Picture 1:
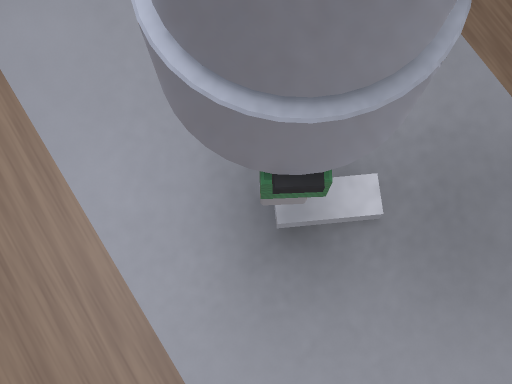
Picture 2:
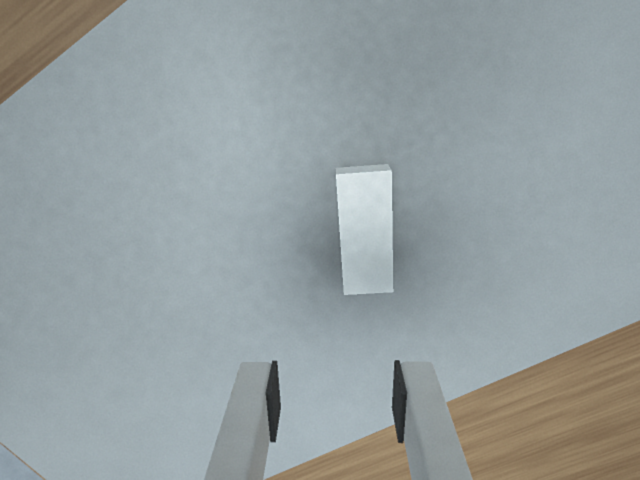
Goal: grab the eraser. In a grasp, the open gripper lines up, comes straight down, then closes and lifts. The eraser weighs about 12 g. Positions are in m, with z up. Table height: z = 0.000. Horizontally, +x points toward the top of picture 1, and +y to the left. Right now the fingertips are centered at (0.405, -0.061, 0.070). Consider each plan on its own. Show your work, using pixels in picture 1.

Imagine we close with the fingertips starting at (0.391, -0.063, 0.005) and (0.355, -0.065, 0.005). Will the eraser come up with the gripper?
Open fingertips: (280, 204) and (283, 271)
Their height above the table: 0.005 m
Way in: a finger hits the eraser at (275, 200).
Answer: No

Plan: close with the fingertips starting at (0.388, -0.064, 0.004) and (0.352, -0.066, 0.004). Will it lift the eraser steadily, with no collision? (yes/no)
Open fingertips: (281, 209) and (285, 277)
Their height above the table: 0.004 m
Way in: a finger hits the eraser at (275, 206).
Answer: no
